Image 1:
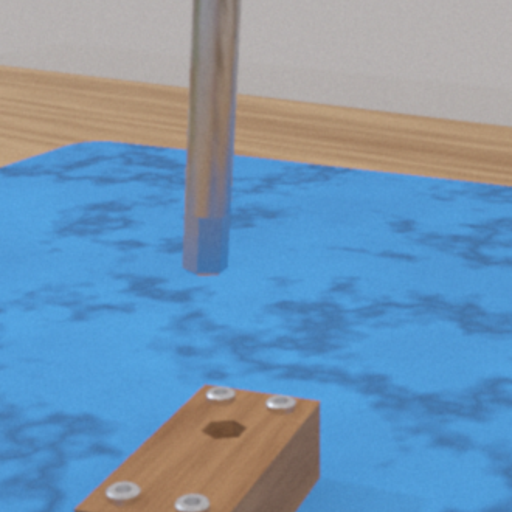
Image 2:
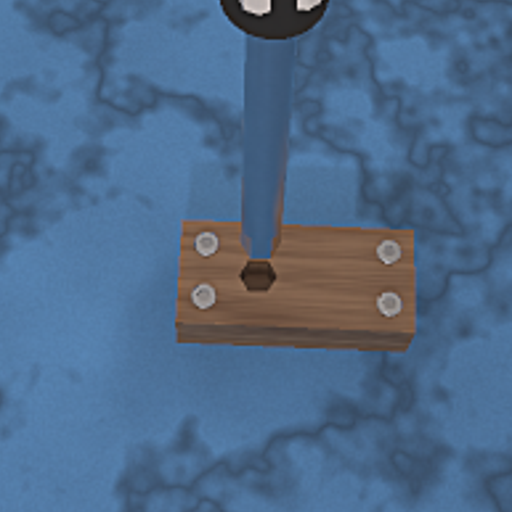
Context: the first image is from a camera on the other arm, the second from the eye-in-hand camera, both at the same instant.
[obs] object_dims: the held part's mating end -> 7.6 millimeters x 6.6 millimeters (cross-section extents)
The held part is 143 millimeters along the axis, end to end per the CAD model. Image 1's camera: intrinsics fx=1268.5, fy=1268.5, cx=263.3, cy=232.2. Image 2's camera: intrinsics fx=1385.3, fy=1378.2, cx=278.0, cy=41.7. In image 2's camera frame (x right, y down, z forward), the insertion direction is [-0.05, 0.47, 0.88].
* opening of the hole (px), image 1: (224, 429)
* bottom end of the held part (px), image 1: (205, 270)
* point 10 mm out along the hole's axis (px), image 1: (222, 374)
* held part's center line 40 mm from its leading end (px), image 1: (215, 25)
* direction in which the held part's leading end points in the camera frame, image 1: [-0.06, 0.96, 0.29]
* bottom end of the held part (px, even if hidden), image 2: (260, 244)
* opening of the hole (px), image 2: (258, 275)
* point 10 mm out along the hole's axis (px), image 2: (260, 260)
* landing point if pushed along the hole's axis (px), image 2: (254, 289)
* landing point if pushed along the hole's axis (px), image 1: (208, 425)

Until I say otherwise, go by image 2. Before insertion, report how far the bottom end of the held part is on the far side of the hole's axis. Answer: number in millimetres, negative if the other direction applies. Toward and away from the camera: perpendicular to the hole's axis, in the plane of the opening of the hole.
-3.1

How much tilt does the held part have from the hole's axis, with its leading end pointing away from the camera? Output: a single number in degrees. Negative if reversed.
-3.5

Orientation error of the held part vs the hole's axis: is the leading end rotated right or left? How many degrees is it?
right, 1.6°

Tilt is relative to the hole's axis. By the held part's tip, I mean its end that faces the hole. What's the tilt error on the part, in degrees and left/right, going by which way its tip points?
1.6° right
